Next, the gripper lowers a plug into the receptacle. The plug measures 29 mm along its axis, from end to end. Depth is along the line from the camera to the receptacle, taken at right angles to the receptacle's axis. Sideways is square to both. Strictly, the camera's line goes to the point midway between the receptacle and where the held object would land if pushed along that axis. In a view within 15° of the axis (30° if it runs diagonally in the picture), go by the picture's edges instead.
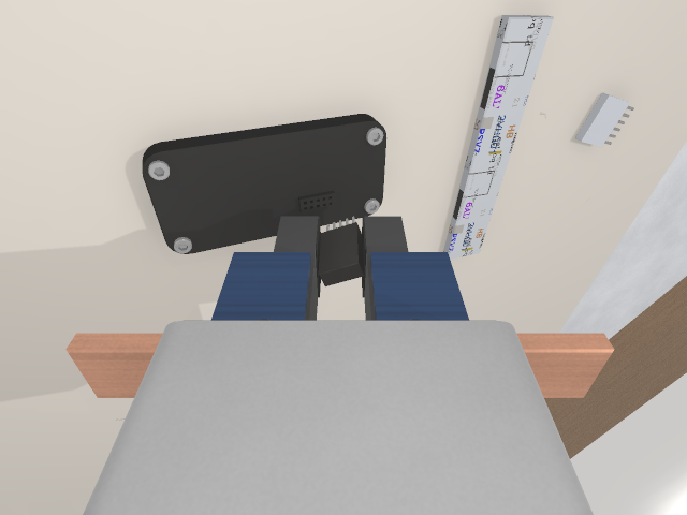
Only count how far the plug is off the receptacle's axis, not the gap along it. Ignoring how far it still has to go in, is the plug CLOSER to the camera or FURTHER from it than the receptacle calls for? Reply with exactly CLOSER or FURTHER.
FURTHER
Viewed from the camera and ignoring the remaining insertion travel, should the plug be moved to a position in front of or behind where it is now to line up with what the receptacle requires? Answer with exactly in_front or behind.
in_front
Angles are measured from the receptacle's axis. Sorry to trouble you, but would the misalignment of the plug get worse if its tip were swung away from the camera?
Yes
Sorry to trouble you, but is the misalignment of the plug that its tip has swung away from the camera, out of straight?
Yes
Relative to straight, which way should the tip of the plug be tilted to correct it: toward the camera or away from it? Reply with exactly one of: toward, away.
toward
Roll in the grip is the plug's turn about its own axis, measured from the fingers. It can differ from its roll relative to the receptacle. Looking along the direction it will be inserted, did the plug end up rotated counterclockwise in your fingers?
Yes
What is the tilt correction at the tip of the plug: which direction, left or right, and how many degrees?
Left, 18°
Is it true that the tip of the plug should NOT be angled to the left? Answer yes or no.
no
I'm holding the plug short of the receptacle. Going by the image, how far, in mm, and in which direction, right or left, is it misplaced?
3.5 mm, right
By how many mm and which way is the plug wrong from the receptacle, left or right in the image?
3.5 mm right
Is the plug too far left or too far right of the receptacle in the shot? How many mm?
Right, 3.5 mm
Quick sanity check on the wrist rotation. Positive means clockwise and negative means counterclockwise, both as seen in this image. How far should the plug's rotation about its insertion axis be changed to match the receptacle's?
20°
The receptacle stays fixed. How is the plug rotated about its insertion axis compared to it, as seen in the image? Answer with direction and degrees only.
counterclockwise 20 degrees
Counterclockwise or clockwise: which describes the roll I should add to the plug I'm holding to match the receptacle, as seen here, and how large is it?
Clockwise, 20°.
